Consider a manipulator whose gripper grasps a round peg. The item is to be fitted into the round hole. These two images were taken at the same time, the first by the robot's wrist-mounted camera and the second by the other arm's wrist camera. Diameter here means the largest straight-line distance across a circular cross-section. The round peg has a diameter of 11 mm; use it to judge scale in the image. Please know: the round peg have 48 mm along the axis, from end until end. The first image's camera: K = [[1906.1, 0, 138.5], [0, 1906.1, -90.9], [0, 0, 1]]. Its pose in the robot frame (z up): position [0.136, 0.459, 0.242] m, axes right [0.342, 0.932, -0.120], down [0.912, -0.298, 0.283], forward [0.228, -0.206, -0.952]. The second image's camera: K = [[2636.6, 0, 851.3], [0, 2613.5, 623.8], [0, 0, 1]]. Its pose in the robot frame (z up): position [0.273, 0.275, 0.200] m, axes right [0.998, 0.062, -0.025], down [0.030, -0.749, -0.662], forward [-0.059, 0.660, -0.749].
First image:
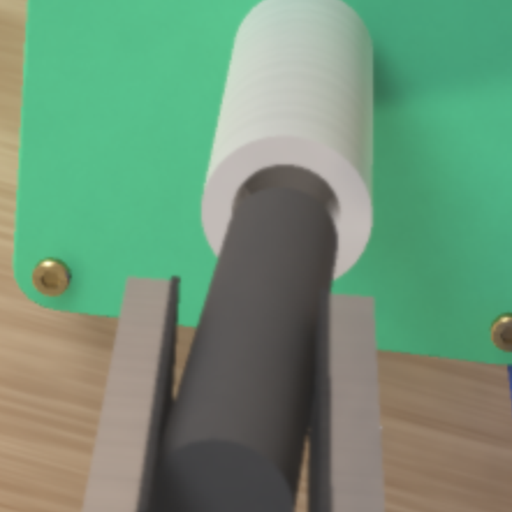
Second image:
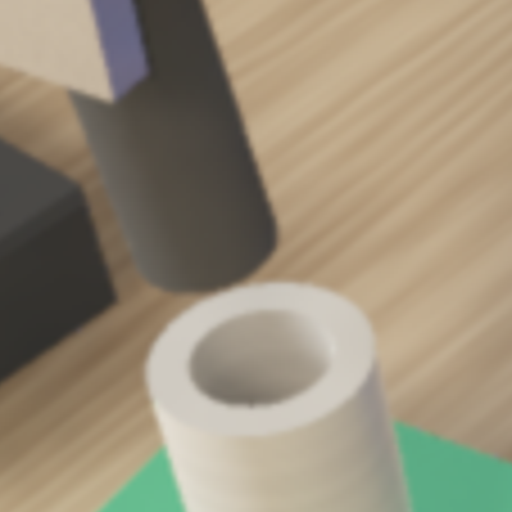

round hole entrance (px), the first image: [286, 214]
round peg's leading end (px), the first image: [282, 239]
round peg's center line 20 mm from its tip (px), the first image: [260, 332]
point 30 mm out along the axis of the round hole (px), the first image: [270, 362]
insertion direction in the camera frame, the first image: [0.12, -0.28, 0.95]
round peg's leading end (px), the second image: [207, 245]
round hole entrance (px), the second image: [261, 357]
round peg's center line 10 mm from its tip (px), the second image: [169, 142]
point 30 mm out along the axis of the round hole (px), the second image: [178, 40]
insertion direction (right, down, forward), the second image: [0.02, 0.66, 0.75]
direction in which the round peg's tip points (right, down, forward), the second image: [0.08, 0.64, 0.76]
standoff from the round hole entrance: 10.6 mm
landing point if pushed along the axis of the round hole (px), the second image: [235, 349]
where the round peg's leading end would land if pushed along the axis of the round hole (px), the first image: [287, 193]

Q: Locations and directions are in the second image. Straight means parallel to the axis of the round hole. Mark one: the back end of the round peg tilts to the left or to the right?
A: left

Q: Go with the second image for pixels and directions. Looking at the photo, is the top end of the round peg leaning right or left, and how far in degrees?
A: Left, 4°

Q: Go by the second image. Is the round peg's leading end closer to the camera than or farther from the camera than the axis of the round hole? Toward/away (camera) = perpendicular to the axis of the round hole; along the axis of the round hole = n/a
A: farther

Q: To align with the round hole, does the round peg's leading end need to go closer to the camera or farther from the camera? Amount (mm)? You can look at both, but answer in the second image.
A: 1.7 mm closer
